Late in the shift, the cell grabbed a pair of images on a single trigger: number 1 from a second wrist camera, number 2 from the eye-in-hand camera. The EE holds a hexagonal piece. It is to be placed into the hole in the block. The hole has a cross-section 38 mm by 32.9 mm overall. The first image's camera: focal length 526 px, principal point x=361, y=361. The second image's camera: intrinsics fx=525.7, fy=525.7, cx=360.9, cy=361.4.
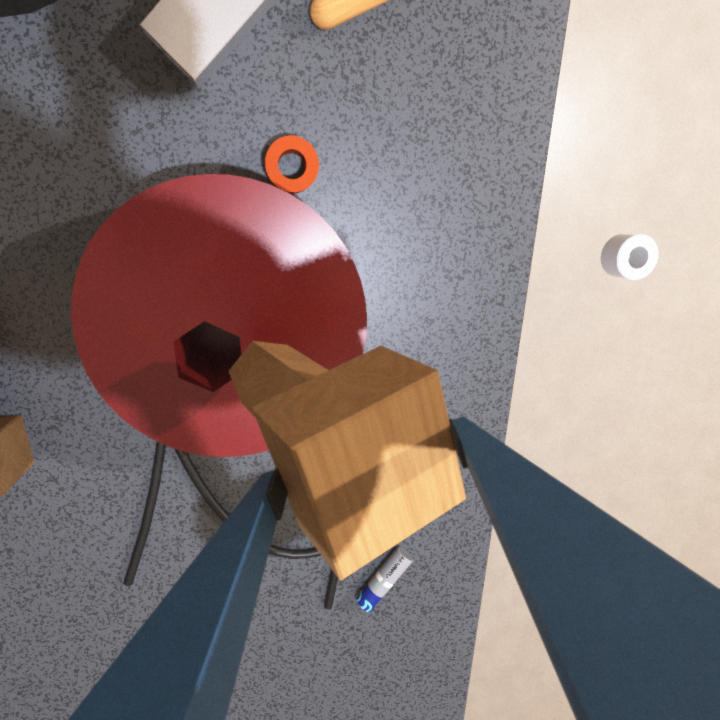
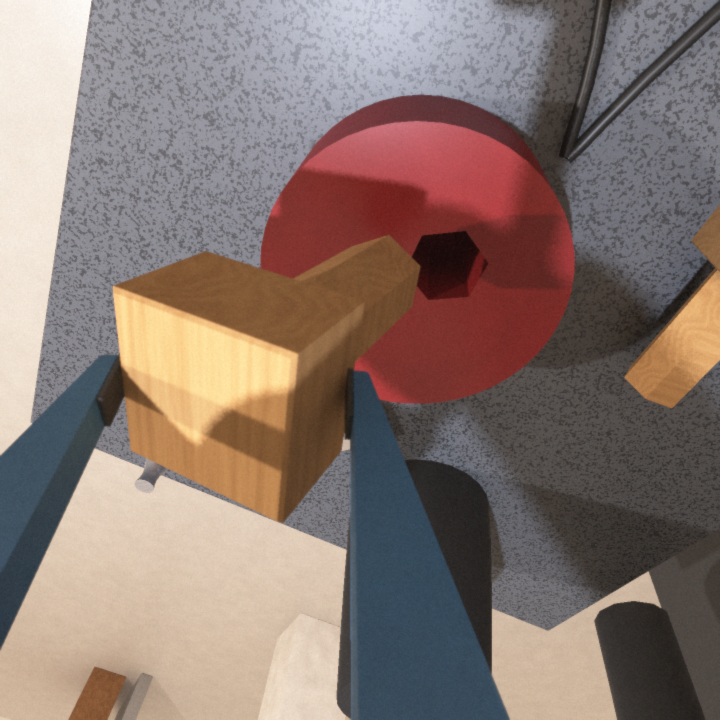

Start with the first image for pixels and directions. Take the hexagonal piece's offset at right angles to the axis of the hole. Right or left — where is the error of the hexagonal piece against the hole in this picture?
Right
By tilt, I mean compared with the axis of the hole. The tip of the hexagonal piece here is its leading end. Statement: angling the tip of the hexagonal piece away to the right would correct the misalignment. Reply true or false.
true
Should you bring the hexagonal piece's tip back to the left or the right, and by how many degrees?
The right, 19°
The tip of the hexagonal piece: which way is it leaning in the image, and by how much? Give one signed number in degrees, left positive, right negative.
19°
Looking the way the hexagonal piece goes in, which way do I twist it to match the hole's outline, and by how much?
Clockwise, 15°
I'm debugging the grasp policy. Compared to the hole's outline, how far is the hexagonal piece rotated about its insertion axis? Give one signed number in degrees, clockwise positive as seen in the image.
-15°
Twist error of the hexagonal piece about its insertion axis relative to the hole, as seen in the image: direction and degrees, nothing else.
counterclockwise 15°
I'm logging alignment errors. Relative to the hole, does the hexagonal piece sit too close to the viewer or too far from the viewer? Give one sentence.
It sits too close to the viewer.
